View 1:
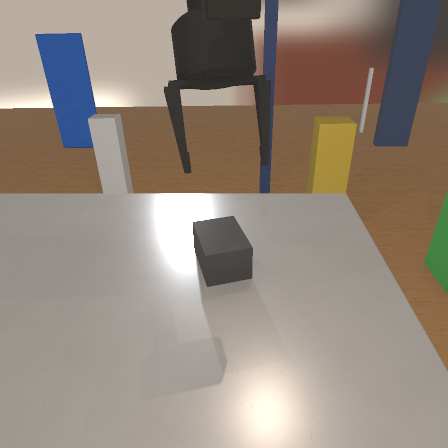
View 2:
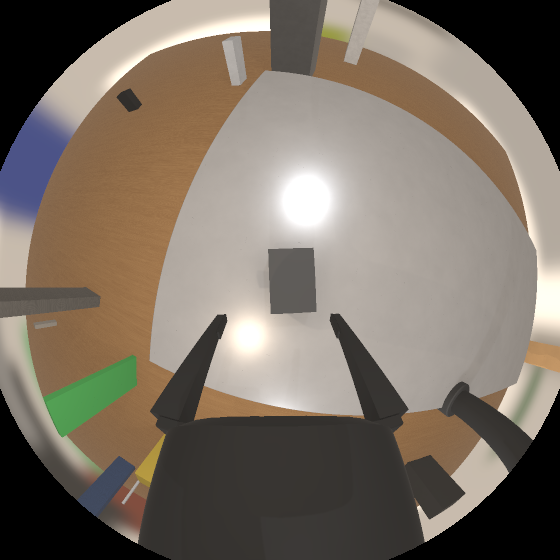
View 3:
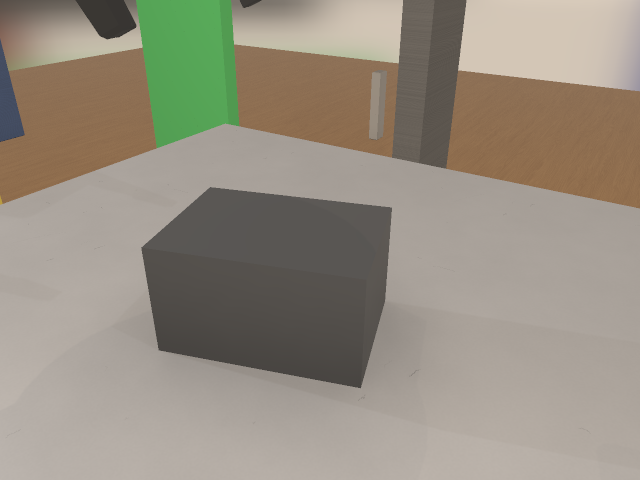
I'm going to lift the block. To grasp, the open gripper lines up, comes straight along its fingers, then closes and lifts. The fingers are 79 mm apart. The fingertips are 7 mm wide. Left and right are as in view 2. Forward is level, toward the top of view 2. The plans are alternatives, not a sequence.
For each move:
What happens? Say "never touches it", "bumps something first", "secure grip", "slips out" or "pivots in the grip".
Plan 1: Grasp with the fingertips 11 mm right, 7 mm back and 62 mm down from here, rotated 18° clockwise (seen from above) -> slips out
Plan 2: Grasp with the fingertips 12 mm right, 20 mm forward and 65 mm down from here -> secure grip
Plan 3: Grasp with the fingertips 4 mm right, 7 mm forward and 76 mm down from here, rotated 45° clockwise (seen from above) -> slips out
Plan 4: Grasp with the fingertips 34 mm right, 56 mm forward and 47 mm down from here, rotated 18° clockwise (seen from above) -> never touches it
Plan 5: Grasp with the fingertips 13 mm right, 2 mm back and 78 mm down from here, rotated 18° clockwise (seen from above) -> slips out
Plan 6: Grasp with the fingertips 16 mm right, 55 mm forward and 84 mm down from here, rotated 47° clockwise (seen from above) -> bumps something first
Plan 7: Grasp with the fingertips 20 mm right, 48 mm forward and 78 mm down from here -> secure grip
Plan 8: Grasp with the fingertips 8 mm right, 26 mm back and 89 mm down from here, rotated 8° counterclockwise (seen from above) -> never touches it
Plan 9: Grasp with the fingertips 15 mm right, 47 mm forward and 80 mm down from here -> secure grip
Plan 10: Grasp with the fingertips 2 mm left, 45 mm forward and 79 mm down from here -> bumps something first
